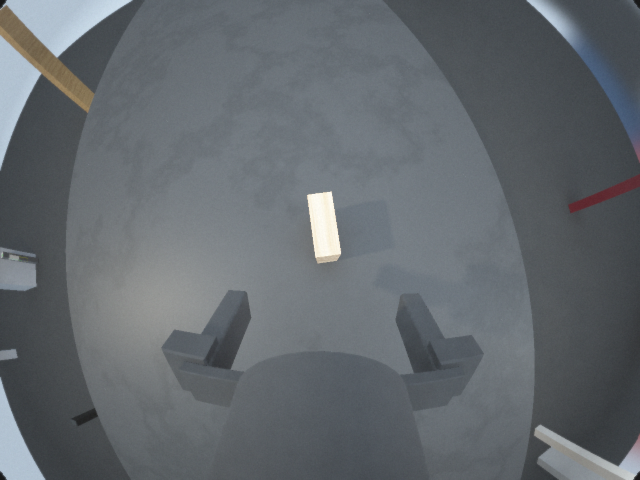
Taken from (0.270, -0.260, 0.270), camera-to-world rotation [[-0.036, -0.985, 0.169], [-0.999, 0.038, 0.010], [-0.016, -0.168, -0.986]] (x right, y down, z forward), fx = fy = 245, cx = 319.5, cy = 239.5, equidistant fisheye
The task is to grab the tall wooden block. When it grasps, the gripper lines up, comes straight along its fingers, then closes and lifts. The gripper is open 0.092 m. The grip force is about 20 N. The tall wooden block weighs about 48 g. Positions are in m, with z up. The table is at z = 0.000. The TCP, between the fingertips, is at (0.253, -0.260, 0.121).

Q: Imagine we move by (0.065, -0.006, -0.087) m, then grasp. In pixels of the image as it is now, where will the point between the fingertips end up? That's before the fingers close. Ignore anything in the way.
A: (327, 232)

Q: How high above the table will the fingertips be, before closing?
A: 0.034 m

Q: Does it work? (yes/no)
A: yes
